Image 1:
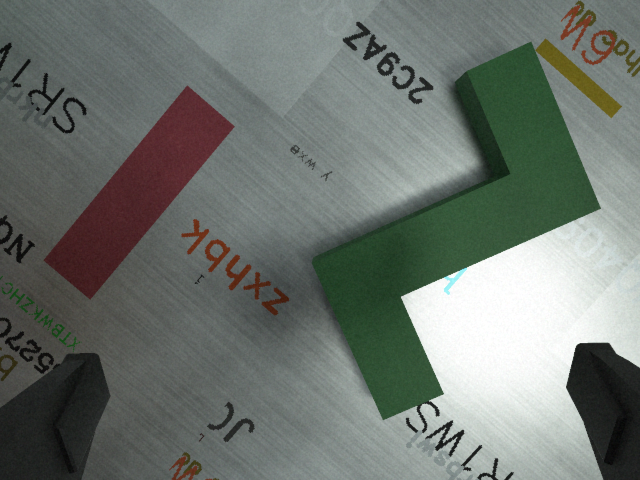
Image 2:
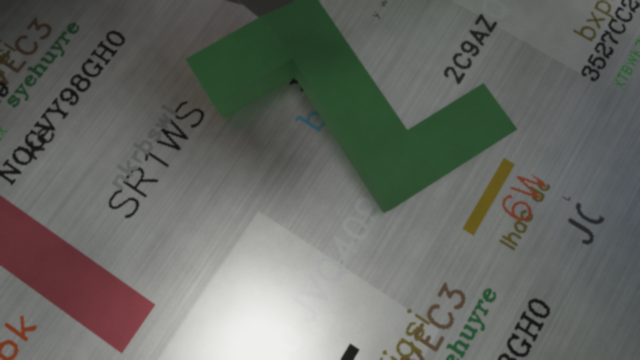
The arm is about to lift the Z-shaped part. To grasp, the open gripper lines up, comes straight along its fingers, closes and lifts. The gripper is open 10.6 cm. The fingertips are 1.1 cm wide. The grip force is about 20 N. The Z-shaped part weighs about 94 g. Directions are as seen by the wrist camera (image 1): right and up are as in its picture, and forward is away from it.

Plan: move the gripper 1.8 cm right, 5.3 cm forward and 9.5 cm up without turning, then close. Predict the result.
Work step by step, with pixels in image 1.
Open fingertips: (223, 43) and (554, 32)
Their height above the table: 5.2 cm
Way in: clear.
Between the pads: nothing. They close 6.8 cm to the side of it.
Answer: The fingers miss it, and close on air.

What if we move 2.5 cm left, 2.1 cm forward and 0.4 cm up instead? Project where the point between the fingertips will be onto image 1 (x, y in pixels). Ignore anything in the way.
(239, 336)

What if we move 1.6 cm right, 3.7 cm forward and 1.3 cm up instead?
(387, 295)
